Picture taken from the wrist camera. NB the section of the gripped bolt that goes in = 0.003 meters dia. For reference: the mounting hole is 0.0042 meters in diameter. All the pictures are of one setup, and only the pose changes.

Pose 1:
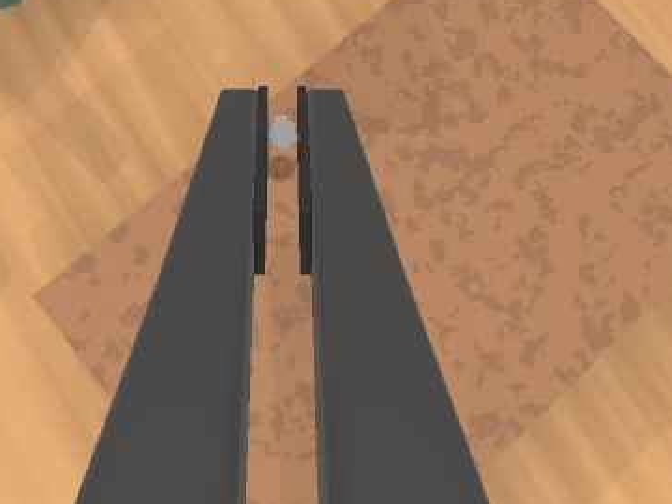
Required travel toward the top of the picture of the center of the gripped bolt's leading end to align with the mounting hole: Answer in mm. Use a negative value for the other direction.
-6.6
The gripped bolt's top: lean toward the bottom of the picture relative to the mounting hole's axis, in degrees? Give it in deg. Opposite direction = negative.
17.4
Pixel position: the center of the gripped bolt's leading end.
(280, 123)
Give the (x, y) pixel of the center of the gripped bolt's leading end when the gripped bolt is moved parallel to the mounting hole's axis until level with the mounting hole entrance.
(281, 134)

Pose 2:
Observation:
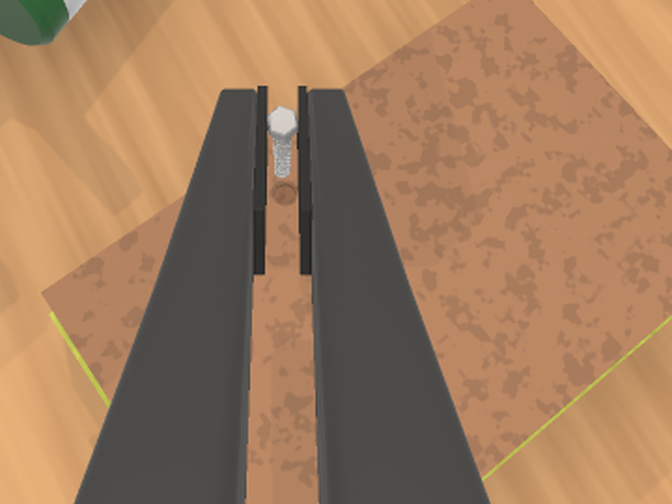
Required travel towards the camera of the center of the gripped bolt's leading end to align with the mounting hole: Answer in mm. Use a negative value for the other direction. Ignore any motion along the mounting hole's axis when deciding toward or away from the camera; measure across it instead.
-3.6
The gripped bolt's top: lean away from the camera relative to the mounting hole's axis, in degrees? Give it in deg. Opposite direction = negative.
-3.1
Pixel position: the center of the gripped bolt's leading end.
(282, 170)
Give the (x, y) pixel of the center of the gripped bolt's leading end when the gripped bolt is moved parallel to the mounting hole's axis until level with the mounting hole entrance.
(280, 210)

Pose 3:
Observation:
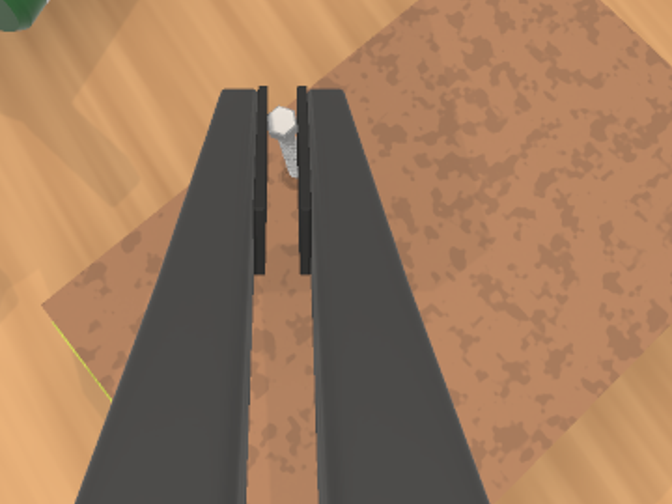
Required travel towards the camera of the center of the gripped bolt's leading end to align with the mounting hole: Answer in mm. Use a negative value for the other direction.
-0.6
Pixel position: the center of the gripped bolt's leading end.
(296, 170)
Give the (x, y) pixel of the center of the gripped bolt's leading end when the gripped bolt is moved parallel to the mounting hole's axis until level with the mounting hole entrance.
(296, 179)

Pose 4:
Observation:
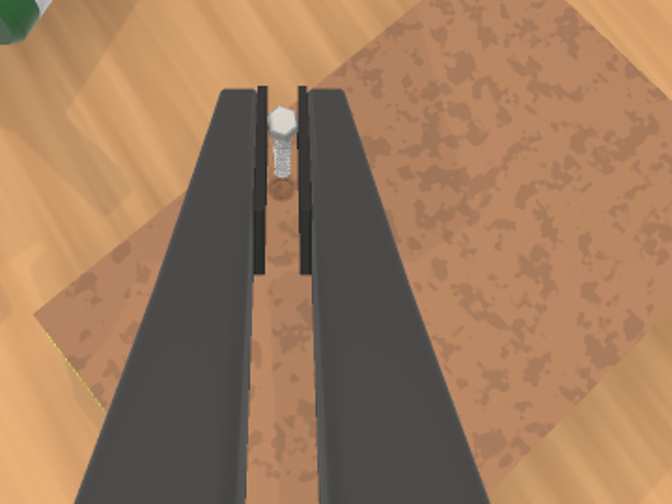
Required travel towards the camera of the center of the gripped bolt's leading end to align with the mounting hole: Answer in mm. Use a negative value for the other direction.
0.0
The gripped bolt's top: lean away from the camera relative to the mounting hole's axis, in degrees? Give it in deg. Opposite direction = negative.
0.0
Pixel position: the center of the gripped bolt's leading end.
(282, 170)
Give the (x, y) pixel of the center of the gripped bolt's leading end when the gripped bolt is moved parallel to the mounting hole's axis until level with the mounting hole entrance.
(282, 188)

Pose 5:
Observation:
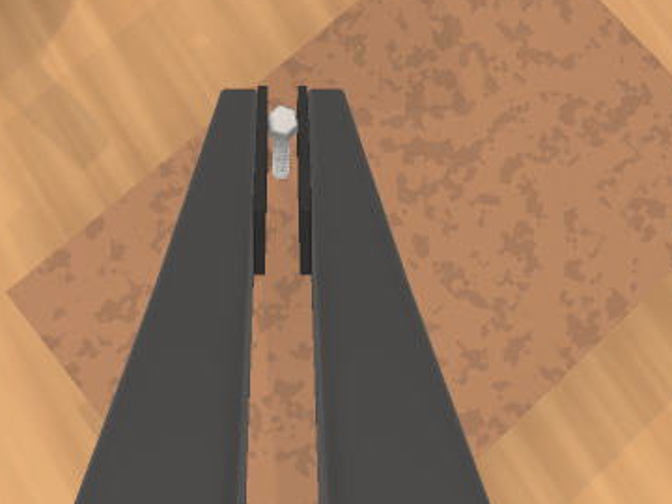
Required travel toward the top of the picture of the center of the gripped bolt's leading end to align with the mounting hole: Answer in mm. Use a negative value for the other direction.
2.5
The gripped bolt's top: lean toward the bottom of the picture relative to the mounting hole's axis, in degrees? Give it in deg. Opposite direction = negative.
-8.8
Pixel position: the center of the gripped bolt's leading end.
(280, 171)
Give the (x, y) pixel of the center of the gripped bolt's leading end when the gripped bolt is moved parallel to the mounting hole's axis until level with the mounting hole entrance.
(280, 174)

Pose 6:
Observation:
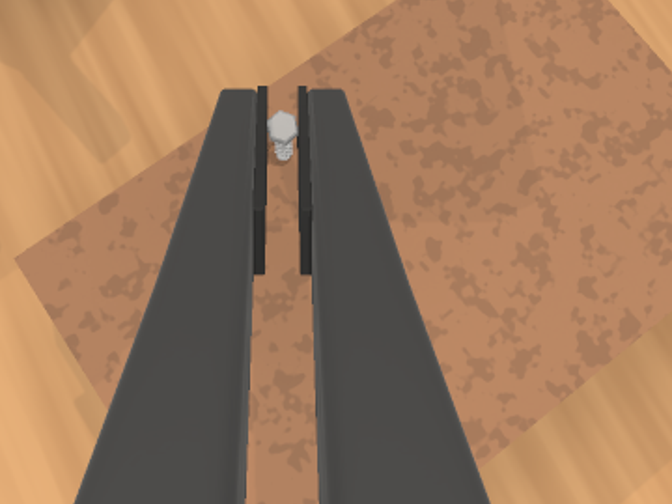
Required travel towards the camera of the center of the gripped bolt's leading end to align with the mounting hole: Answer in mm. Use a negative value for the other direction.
-0.7
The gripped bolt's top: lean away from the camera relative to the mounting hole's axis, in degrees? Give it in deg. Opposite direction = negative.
-6.3
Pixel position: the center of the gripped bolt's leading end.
(283, 152)
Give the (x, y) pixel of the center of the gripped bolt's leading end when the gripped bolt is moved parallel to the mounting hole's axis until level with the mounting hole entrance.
(283, 155)

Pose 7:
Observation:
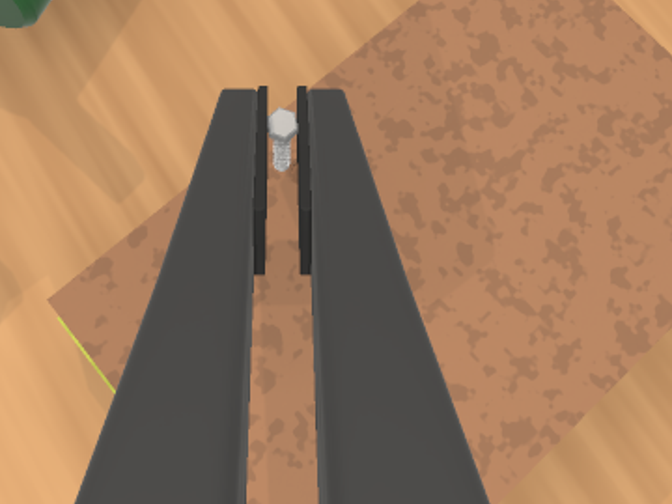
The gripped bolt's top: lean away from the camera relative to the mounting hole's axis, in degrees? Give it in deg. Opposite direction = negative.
-3.6
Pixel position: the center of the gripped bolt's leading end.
(281, 163)
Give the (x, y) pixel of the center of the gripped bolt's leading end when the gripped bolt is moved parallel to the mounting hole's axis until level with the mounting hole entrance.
(281, 171)

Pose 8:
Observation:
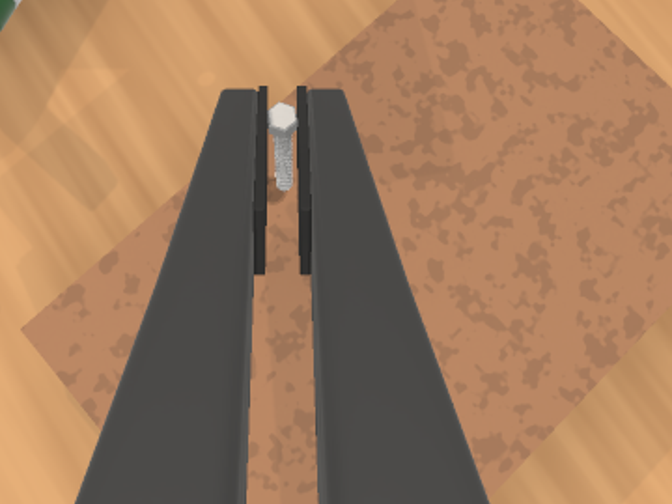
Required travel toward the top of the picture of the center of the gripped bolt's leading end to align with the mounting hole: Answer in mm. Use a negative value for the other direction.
0.0
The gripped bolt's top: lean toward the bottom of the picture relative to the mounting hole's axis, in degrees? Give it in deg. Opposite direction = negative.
-11.4
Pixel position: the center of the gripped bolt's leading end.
(284, 183)
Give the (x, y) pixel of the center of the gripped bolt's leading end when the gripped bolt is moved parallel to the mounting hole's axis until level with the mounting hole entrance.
(284, 190)
